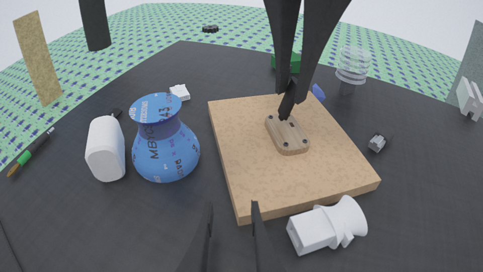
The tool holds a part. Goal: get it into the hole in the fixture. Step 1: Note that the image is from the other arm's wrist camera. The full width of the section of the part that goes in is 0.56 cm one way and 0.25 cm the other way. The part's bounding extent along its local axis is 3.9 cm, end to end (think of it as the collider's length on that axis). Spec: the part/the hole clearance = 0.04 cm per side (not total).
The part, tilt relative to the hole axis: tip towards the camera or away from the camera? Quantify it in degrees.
2.0° away
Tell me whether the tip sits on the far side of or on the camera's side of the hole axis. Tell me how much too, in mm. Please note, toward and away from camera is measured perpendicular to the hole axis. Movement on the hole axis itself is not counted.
1 mm to the far side
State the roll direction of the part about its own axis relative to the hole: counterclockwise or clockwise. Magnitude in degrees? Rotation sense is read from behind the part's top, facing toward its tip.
Hard to tell from this view: somewhere between 38.0° clockwise and 20.0° counterclockwise. A closer look or another angle would help.
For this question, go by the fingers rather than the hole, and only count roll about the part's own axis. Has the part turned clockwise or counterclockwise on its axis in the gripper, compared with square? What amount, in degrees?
Can't tell exactly from this view: somewhere between 54.0° clockwise and 5.0° counterclockwise. I'd look again from closer, or from another side.
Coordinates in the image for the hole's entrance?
(291, 124)
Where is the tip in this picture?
(280, 119)
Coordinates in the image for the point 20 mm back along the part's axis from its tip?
(288, 100)
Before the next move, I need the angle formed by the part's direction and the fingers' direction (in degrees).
12.9
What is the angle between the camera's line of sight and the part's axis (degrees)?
52.9
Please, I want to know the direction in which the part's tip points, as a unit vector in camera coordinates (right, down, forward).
[-0.22, 0.68, 0.70]
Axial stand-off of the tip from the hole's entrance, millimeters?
3 mm
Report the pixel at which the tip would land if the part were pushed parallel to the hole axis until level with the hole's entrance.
(280, 121)
